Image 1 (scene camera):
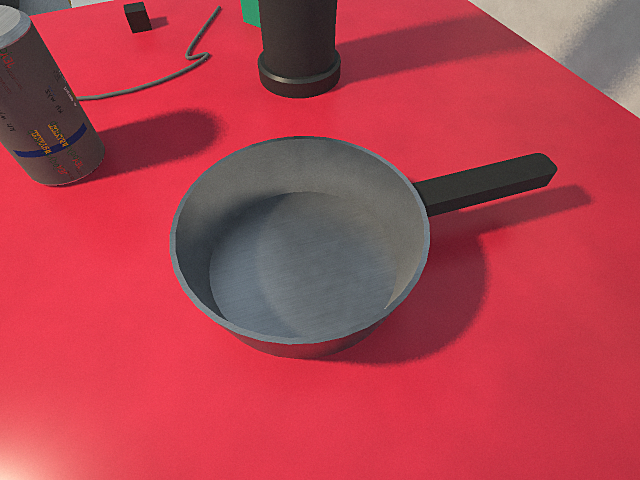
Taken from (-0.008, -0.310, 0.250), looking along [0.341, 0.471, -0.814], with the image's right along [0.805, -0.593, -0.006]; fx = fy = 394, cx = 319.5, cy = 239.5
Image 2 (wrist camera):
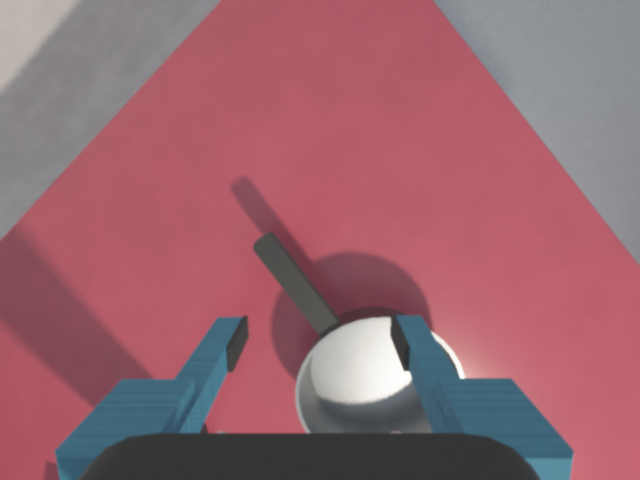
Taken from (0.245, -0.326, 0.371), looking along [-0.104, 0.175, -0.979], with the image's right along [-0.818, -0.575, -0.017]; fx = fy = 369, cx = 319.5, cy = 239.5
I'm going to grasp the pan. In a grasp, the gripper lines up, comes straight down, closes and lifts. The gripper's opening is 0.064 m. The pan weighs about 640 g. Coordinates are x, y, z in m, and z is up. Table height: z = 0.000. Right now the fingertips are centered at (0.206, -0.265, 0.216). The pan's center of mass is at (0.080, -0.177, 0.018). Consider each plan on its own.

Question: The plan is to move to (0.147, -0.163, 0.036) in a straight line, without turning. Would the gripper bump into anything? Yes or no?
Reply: No

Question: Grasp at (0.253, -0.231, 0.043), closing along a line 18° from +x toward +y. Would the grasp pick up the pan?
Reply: No
